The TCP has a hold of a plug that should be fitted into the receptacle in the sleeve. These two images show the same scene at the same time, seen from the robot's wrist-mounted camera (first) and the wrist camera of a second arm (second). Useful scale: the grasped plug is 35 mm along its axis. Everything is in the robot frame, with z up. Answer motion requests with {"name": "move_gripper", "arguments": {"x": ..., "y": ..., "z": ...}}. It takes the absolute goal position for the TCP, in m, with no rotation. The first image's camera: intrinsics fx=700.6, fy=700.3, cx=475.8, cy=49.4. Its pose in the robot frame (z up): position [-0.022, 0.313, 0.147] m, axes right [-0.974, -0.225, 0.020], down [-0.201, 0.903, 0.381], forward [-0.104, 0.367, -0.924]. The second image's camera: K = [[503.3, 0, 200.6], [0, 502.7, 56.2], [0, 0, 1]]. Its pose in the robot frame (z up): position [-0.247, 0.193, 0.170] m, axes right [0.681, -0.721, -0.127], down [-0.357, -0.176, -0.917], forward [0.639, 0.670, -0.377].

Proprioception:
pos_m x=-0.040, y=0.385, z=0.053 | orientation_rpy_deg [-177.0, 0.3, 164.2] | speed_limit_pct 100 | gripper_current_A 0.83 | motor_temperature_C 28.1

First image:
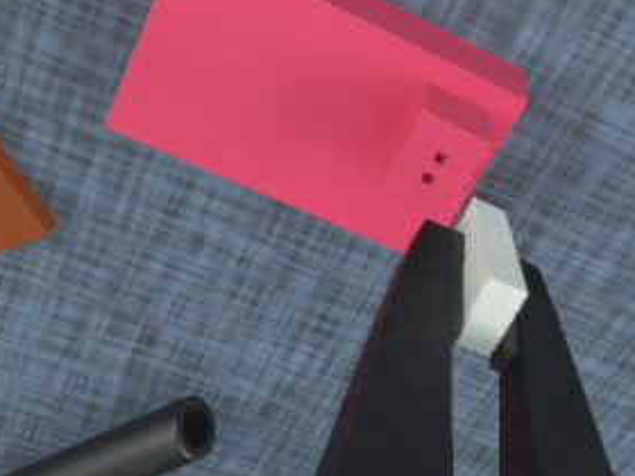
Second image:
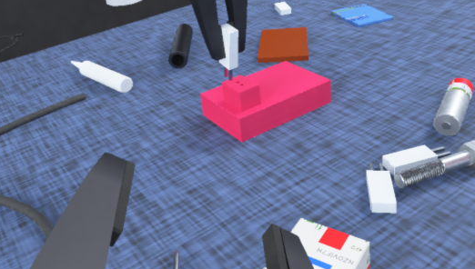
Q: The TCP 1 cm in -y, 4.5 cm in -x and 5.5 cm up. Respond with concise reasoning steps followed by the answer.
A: Now at x=-0.040, y=0.385, z=0.053
Move by x=-0.045, y=-0.010, z=0.055
x: -0.040 - 0.045 = -0.085
y: 0.385 - 0.010 = 0.375
z: 0.053 + 0.055 = 0.108
So: {"name": "move_gripper", "arguments": {"x": -0.085, "y": 0.375, "z": 0.108}}
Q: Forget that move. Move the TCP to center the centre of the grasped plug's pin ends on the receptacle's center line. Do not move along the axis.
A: {"name": "move_gripper", "arguments": {"x": -0.032, "y": 0.382, "z": 0.053}}
